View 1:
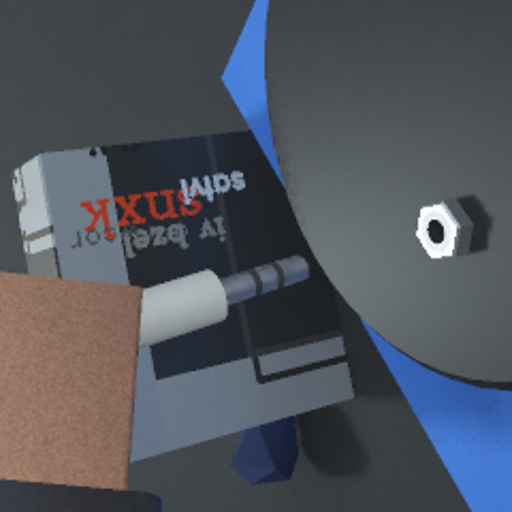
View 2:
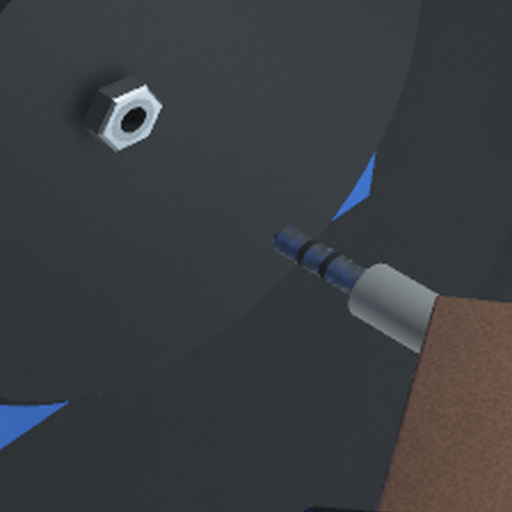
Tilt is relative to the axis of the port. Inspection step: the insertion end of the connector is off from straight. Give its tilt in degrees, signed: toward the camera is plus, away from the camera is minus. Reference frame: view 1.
4°
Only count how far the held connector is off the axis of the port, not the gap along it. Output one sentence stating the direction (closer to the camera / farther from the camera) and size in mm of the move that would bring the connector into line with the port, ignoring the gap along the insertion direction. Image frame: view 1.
Move it 2 mm farther from the camera.
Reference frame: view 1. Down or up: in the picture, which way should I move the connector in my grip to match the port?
up
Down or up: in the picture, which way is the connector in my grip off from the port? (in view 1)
down
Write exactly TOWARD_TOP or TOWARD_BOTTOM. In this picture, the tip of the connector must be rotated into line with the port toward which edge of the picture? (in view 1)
TOWARD_BOTTOM
